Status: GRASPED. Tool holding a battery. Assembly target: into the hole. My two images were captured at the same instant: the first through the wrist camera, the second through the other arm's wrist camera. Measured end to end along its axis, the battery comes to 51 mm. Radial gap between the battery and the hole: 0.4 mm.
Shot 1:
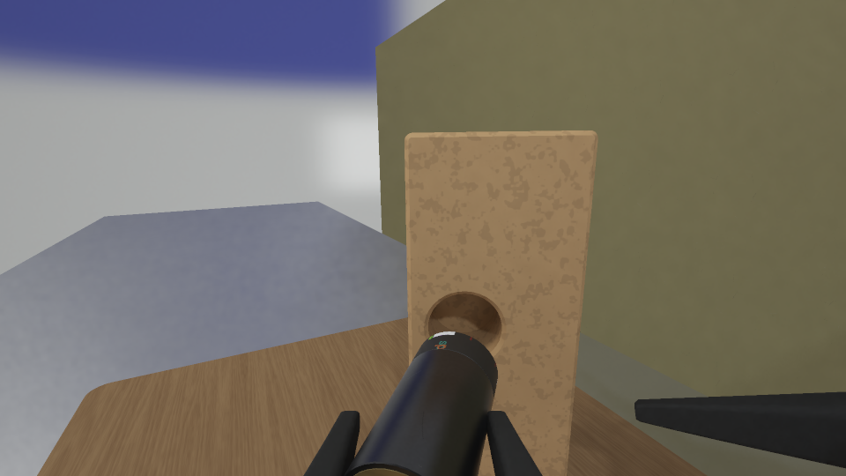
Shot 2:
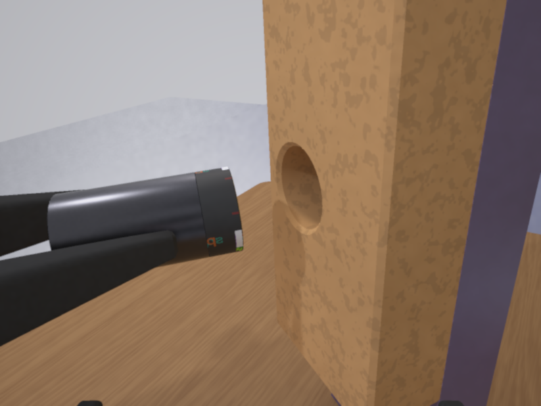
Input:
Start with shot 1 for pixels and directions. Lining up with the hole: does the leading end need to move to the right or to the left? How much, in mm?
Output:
3.1 mm right
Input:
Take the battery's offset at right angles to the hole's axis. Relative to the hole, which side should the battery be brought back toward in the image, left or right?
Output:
Right
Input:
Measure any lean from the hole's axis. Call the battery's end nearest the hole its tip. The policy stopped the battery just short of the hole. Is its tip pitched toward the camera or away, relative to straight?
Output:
Its tip is pitched toward the camera.
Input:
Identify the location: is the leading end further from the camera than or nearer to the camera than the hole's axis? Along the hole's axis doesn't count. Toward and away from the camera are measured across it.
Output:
further
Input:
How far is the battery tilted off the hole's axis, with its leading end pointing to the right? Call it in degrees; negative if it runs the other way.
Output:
13
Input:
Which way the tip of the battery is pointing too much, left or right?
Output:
It points too much to the right.
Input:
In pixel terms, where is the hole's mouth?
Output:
(464, 329)
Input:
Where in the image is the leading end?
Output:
(456, 368)
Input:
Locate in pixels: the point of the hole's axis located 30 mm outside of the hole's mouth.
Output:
(467, 378)
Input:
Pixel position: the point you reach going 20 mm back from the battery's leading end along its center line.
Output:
(439, 412)
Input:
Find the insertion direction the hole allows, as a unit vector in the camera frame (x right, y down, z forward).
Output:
[0.09, -0.23, 0.97]
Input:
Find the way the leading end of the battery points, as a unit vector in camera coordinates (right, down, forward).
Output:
[0.31, -0.26, 0.91]
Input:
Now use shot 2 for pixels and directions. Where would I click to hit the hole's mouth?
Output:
(297, 188)
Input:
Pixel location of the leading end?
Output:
(235, 208)
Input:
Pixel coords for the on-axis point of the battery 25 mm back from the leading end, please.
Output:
(152, 223)
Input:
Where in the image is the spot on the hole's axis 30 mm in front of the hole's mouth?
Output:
(205, 210)
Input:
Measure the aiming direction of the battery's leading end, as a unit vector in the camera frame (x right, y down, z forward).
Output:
[0.97, -0.17, 0.17]
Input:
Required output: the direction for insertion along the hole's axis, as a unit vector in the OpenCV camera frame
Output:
[0.90, -0.22, 0.38]
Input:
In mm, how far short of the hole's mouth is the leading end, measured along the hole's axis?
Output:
19.8 mm
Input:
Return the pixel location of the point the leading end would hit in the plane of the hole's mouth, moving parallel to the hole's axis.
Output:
(292, 195)
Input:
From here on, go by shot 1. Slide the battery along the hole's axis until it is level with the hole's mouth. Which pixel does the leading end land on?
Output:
(456, 337)
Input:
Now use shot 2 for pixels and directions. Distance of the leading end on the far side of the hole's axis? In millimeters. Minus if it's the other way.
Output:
4.1
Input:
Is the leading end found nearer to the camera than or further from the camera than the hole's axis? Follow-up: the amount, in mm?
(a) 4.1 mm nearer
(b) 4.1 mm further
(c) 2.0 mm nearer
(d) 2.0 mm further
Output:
b
